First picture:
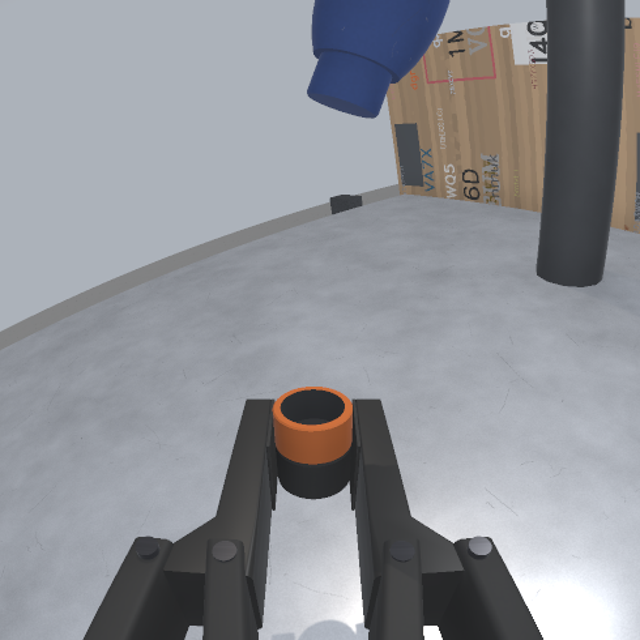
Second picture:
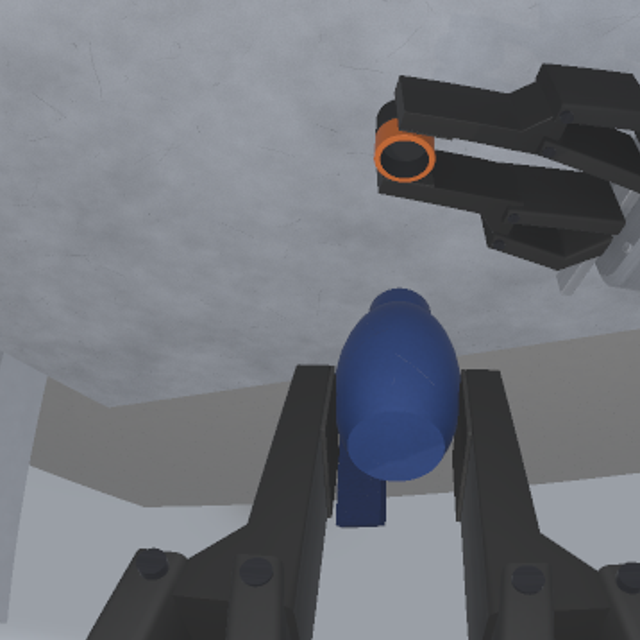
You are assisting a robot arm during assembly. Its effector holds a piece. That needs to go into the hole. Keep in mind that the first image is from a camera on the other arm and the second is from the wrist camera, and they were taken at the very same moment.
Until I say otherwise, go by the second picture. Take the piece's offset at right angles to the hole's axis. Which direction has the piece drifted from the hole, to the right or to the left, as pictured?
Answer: It has drifted to the left.
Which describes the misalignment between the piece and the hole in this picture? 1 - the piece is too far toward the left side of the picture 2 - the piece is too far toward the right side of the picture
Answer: 1
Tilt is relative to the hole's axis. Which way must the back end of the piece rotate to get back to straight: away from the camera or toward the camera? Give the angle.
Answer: Away from the camera, 20°
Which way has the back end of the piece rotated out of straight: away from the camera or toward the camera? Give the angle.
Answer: Toward the camera, 20°
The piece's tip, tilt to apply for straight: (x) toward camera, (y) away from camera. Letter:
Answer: x
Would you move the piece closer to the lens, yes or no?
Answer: No
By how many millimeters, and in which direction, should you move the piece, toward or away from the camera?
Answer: 8 mm away from the camera
